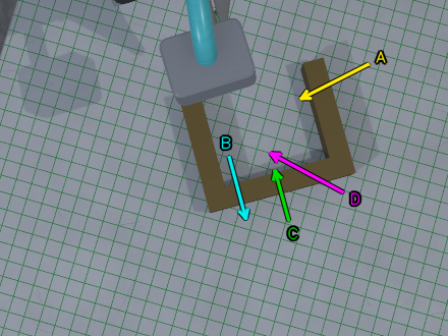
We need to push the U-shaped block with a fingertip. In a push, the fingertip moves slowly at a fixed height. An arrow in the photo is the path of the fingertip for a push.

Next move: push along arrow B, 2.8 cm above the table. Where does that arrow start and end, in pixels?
From (229, 157) to (245, 218)

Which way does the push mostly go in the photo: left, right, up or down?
down

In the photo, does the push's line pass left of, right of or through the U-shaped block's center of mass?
Left of it

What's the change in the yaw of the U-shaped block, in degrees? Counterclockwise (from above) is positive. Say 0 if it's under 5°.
18
